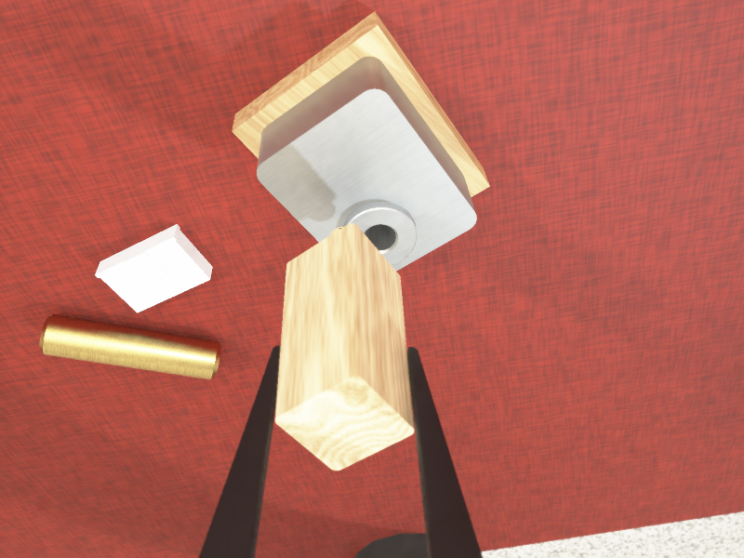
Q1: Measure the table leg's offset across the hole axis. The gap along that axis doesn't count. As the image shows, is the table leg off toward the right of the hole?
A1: No

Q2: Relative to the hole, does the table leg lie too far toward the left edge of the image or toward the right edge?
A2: It lies too far toward the left edge.

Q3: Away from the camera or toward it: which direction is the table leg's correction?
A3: Away from the camera.

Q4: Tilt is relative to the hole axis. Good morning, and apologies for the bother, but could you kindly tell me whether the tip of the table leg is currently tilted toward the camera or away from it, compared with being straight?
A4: Away

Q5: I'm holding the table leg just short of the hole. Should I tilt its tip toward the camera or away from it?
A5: Toward the camera.
